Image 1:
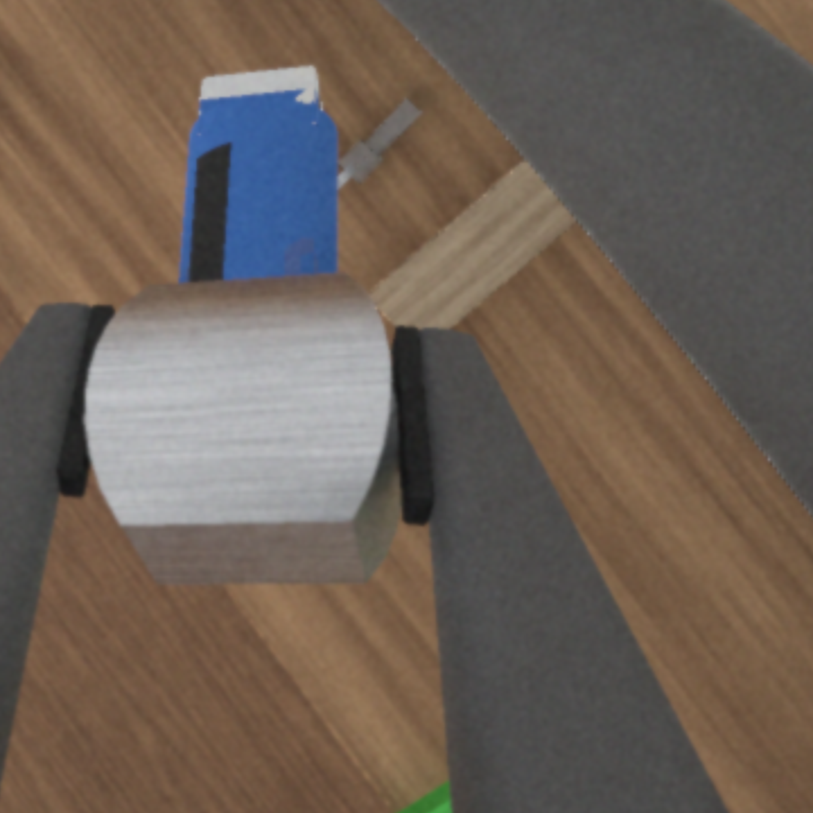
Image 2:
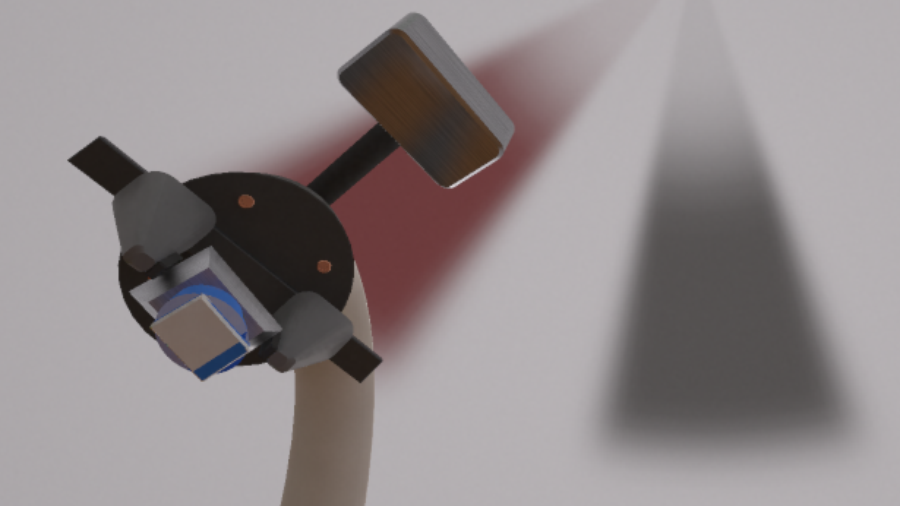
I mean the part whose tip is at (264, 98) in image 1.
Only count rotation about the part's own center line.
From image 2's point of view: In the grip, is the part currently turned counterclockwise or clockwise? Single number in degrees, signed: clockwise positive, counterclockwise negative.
+11

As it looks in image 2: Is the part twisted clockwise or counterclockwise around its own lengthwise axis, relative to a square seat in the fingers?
clockwise

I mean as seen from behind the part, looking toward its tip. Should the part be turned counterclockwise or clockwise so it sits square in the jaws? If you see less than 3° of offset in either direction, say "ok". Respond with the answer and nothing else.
clockwise

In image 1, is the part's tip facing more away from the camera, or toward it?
away
